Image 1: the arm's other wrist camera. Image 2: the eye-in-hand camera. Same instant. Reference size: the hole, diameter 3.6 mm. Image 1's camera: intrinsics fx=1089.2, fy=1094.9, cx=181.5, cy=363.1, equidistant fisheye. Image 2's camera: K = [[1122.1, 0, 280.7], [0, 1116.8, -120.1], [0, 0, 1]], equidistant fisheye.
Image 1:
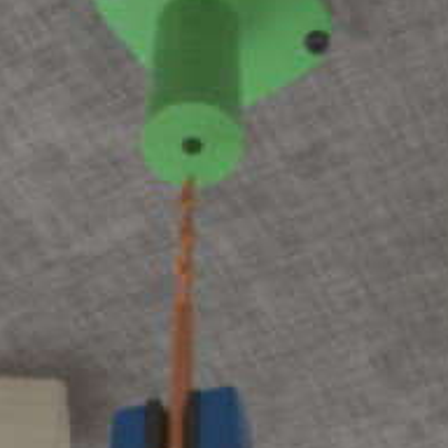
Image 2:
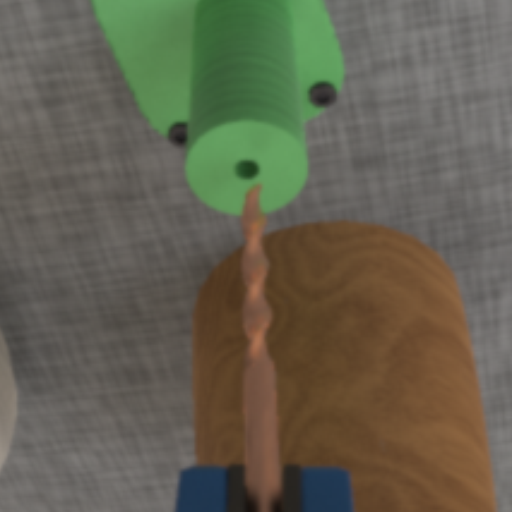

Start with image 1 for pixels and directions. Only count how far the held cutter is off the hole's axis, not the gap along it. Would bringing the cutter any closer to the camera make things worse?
No

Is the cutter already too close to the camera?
No

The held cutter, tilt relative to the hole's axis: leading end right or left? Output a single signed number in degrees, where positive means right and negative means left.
0
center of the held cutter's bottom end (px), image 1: (190, 183)
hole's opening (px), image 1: (192, 145)
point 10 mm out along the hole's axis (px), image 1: (190, 180)
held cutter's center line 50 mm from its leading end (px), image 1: (179, 412)
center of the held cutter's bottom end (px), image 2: (253, 191)
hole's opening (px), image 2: (246, 169)
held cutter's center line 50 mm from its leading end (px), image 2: (263, 501)
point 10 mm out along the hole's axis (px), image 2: (247, 216)
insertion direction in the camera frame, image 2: [-0.04, -0.40, 0.92]
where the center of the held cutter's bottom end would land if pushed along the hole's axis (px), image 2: (252, 157)
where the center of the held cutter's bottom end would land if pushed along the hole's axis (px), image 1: (191, 157)

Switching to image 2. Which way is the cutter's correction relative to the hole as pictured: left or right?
Left
